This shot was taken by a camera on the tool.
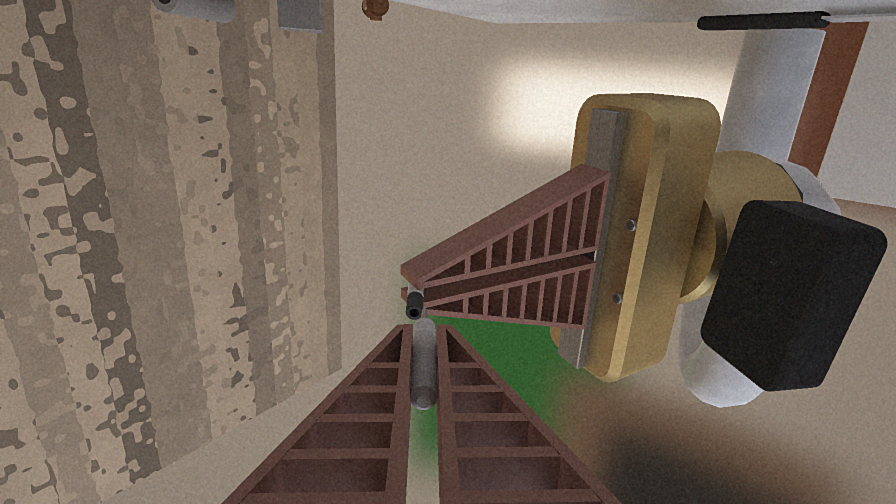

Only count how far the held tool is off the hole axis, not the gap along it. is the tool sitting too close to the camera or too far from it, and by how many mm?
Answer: too close to the camera, 6.2 mm

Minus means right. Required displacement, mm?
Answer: 3.3 mm

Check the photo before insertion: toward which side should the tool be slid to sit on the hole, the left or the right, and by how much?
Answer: The left, 3.3 mm

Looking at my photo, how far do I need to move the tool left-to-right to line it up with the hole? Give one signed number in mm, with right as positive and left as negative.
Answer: -3.3 mm

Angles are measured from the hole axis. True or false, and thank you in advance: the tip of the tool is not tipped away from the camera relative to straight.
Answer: False
